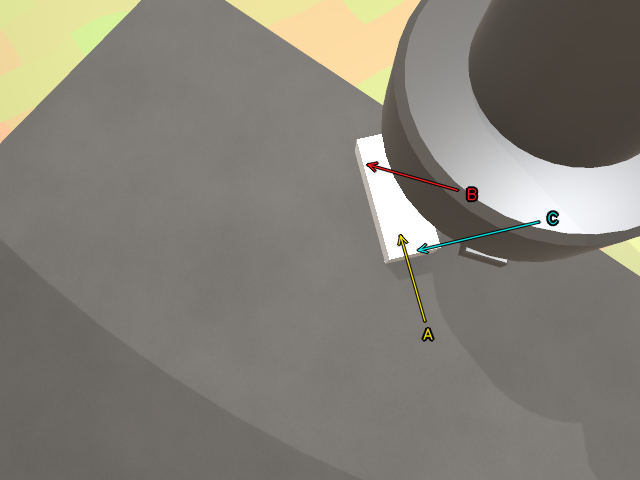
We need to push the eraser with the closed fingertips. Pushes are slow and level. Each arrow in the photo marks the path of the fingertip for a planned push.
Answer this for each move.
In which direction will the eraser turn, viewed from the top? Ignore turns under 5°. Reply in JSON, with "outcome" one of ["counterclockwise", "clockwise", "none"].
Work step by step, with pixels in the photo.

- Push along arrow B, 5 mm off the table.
Center of mass: [395, 196]
Path: [457, 190] to [368, 164]
Looking along the push, its line passes 11 mm right of the center of mass.
Pushing on the right turns it counterclockwise.
Answer: {"outcome": "counterclockwise"}
